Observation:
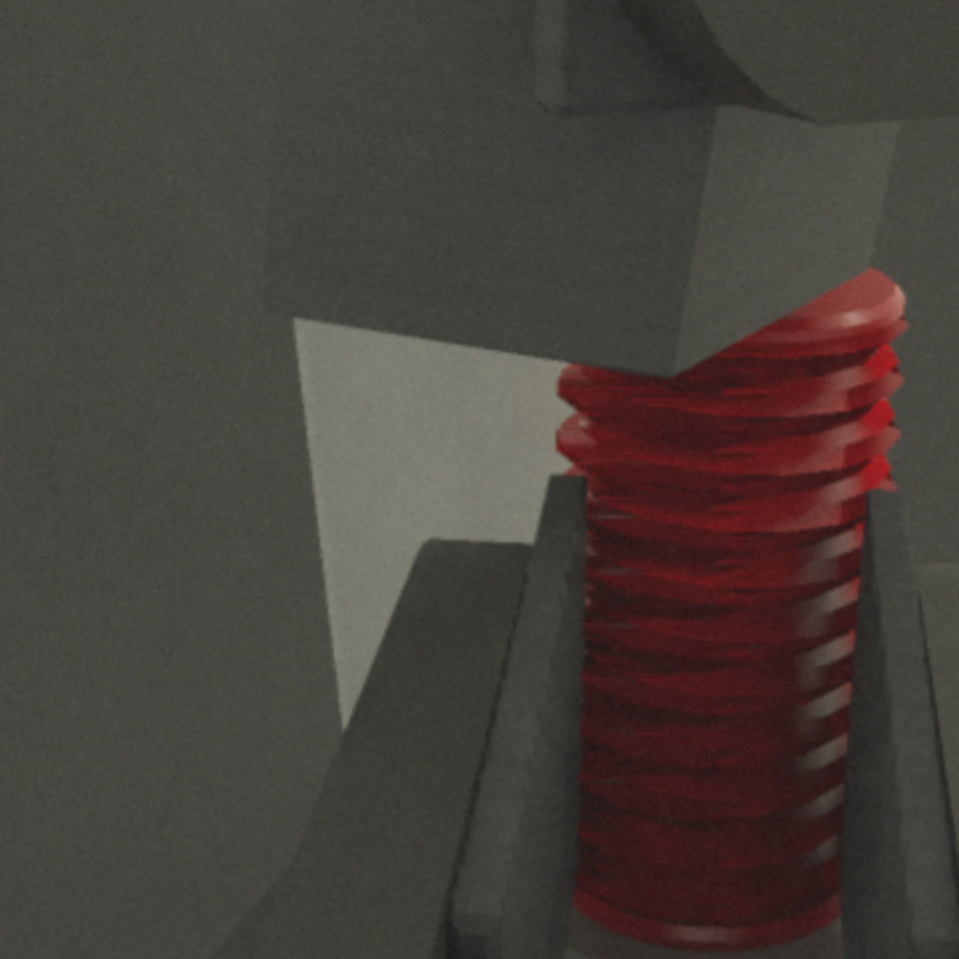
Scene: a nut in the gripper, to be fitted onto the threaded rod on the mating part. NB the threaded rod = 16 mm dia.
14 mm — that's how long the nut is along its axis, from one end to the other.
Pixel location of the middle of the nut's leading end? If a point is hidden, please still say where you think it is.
[515, 218]

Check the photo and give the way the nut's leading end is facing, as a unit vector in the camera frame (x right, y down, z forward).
[-0.15, 0.88, 0.45]

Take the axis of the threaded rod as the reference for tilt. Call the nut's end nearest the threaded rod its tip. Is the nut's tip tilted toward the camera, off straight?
No.

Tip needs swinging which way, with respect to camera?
Toward the camera.

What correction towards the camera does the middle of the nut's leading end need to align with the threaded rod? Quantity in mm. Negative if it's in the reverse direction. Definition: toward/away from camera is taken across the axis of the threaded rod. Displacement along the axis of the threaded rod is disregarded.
-5

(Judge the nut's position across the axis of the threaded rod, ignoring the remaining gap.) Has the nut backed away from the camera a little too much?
No

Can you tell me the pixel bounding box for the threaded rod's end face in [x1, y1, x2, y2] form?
[570, 243, 894, 319]

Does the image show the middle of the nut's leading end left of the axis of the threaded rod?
Yes

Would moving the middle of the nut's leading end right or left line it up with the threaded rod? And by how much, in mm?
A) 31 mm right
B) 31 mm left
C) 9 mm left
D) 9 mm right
D

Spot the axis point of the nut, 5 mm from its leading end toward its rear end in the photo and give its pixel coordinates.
[529, 104]

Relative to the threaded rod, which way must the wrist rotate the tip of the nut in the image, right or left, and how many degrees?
Right, 6.4 degrees

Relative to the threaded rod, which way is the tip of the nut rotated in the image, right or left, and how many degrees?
Left, 6.4 degrees

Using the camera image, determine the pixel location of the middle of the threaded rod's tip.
[732, 278]

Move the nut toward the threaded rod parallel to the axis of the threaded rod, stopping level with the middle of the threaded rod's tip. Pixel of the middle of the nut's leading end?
[513, 301]

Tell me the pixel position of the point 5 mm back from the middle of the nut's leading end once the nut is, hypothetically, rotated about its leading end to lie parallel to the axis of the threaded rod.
[516, 98]

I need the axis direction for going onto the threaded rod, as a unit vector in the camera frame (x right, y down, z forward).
[-0.04, 0.96, 0.29]
